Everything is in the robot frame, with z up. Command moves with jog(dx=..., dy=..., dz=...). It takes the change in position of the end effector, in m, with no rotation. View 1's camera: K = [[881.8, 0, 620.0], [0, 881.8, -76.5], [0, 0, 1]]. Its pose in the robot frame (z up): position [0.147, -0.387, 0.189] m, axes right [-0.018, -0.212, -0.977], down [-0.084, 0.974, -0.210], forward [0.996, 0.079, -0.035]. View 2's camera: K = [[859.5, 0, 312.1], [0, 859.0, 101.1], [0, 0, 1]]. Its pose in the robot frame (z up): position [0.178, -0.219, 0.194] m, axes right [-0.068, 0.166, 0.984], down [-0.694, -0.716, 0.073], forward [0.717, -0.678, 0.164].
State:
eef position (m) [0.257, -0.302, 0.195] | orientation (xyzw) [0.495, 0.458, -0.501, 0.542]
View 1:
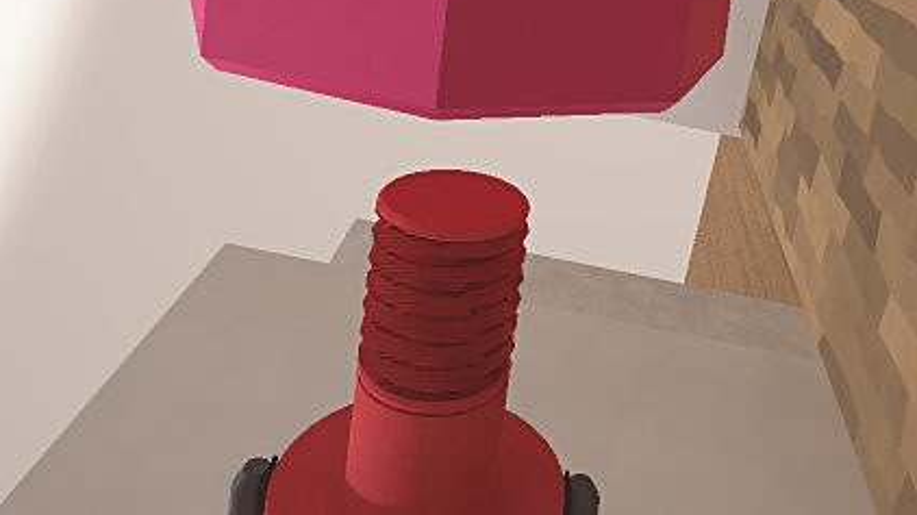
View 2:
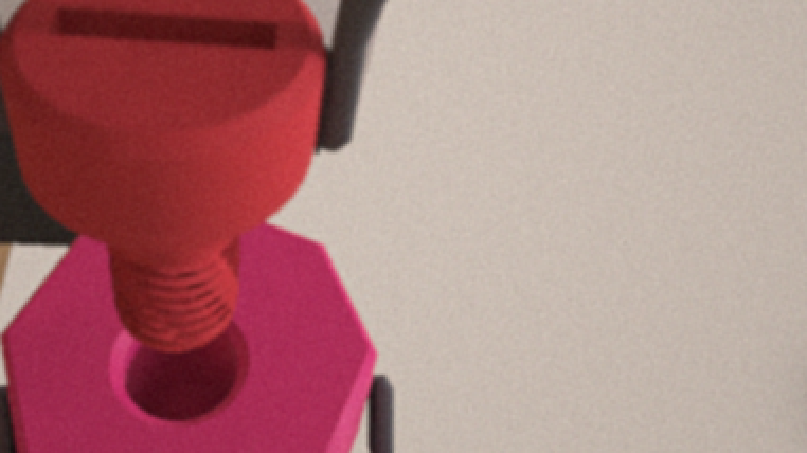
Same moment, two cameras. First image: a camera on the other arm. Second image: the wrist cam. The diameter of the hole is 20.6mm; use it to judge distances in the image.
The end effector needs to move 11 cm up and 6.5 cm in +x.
jog(dx=0.065, dy=0.000, dz=0.110)
